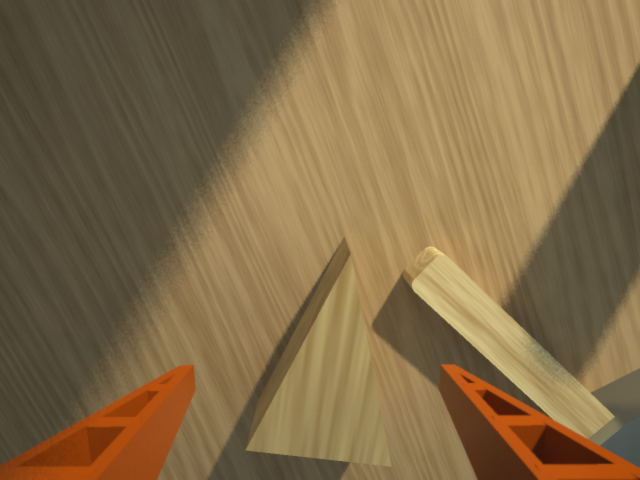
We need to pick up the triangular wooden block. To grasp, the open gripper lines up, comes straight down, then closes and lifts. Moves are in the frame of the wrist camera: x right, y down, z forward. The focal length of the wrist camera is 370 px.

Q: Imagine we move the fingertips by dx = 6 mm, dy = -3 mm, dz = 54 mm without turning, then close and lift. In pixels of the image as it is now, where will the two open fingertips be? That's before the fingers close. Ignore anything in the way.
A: [244, 329] and [415, 329]

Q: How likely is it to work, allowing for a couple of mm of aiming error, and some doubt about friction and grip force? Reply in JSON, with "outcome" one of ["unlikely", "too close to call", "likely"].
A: {"outcome": "too close to call"}
